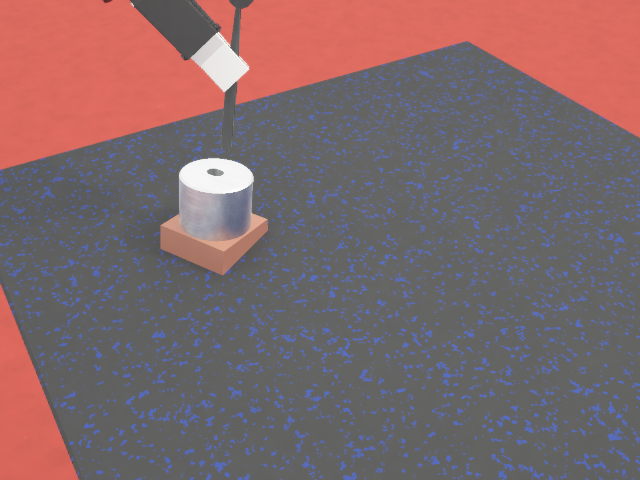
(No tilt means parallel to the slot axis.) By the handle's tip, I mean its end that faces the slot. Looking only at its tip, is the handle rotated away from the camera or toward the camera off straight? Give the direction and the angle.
Toward the camera, 2°

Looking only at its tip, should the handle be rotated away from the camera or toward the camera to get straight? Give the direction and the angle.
Away from the camera, 2°

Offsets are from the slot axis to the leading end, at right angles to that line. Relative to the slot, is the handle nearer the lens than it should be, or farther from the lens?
Farther

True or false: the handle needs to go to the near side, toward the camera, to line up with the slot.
True

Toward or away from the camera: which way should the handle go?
Toward the camera

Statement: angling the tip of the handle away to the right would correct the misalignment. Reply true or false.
true

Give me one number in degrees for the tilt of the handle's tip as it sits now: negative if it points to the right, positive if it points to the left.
+3°

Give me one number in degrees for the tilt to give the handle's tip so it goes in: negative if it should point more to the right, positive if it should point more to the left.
-3°

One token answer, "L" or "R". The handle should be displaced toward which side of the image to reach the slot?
L

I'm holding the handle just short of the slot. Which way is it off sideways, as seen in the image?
Right.

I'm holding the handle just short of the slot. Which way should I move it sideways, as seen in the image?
Left.
